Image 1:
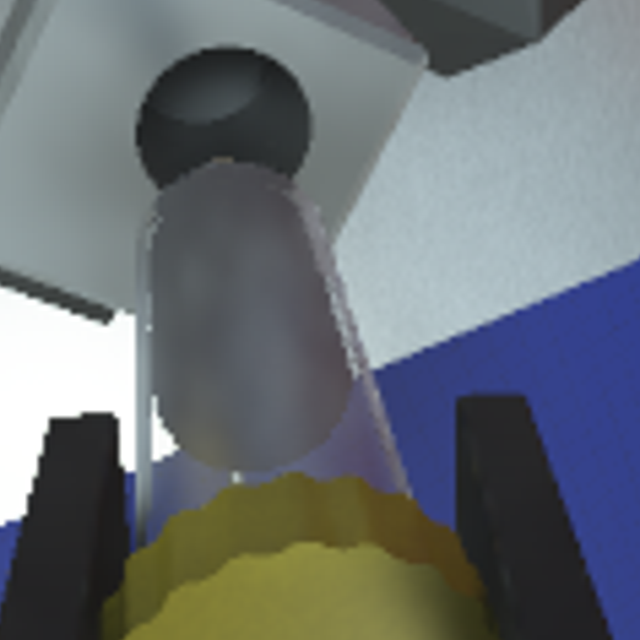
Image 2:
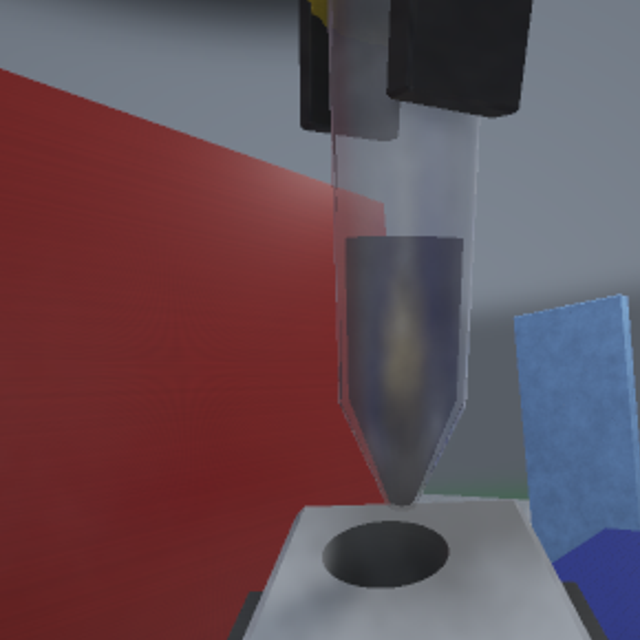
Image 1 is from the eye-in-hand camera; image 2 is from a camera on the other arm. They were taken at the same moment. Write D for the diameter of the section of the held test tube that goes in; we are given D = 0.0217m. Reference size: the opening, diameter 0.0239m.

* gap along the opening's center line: 9.6 mm
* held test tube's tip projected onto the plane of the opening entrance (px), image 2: [403, 550]

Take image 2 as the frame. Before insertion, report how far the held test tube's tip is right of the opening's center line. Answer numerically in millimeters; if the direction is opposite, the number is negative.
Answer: 3.3
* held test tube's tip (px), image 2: [401, 504]

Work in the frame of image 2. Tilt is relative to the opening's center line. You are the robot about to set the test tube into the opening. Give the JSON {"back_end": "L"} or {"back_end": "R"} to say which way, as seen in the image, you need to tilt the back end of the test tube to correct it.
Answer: {"back_end": "L"}
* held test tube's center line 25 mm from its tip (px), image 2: [402, 369]
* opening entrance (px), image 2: [385, 550]
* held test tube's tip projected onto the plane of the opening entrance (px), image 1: [212, 152]
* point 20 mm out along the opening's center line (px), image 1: [243, 189]

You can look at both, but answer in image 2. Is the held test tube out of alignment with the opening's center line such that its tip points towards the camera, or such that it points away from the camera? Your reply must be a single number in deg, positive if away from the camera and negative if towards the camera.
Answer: 1
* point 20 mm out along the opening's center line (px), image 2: [380, 450]
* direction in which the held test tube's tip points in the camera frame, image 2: [-0.01, 0.96, 0.29]
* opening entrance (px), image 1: [224, 131]
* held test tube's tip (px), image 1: [220, 179]
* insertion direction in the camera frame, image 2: [0.04, 0.96, 0.27]
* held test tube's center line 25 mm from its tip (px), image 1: [235, 275]
